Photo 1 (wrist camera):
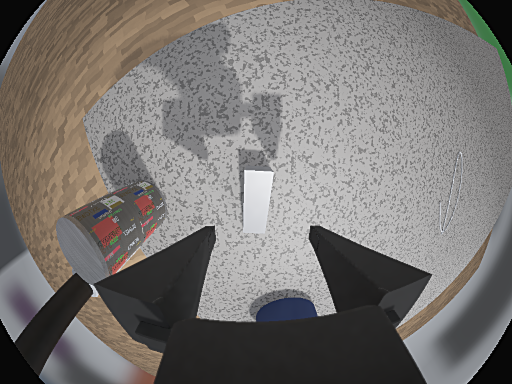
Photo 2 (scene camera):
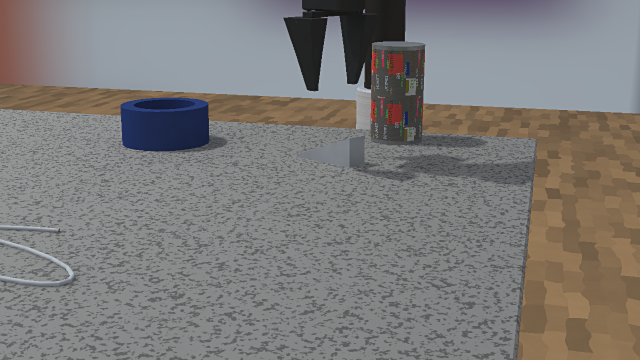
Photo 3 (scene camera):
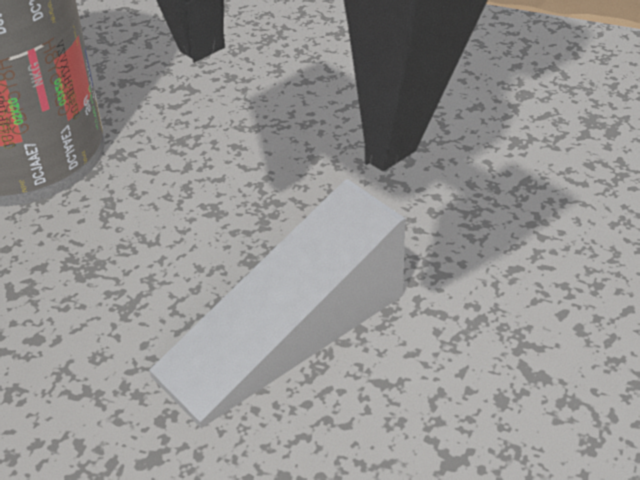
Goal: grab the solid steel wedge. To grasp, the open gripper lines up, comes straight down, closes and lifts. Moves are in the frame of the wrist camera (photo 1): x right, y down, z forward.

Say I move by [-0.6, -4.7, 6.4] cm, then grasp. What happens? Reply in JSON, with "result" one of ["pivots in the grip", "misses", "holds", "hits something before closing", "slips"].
{"result": "holds"}
